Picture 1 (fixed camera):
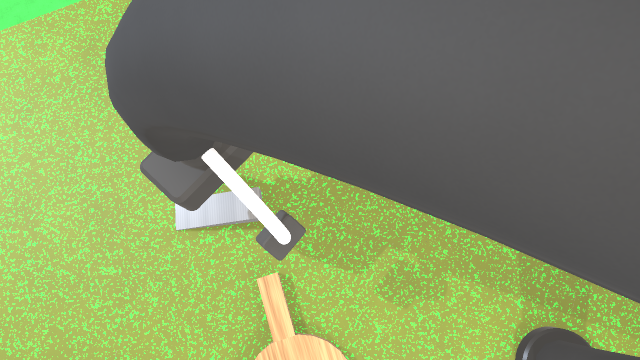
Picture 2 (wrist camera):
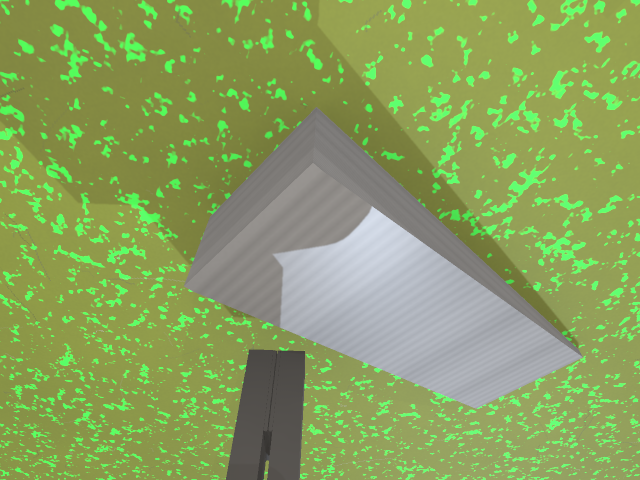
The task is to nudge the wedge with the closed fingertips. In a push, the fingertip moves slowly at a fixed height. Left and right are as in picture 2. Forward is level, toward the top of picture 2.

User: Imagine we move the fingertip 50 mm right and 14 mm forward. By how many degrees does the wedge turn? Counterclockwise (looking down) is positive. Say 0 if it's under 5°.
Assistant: 35

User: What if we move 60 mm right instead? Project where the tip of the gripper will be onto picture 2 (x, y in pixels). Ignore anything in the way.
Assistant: [492, 369]
